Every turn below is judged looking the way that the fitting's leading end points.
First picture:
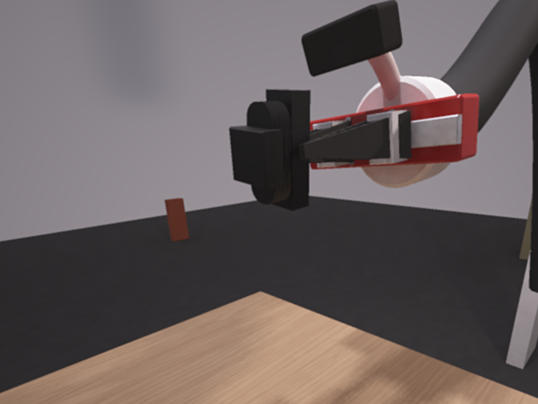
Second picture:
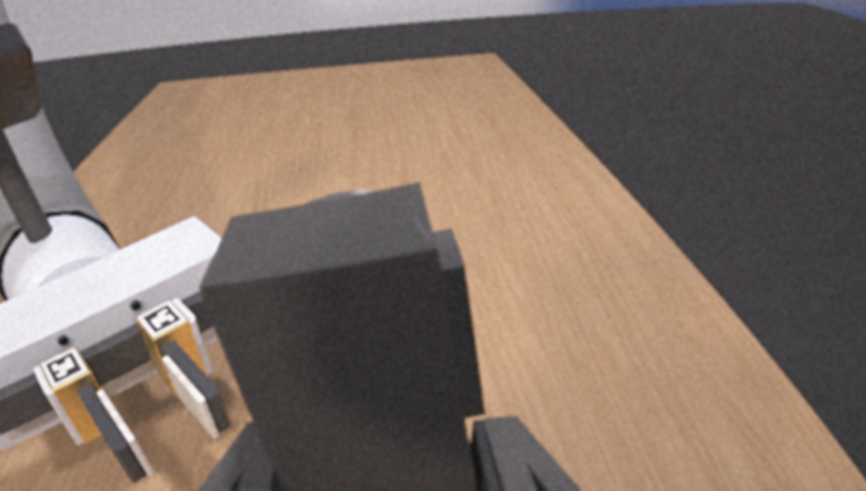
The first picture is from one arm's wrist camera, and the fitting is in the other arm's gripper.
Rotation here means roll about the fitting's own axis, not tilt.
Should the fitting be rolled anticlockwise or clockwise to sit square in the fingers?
Clockwise
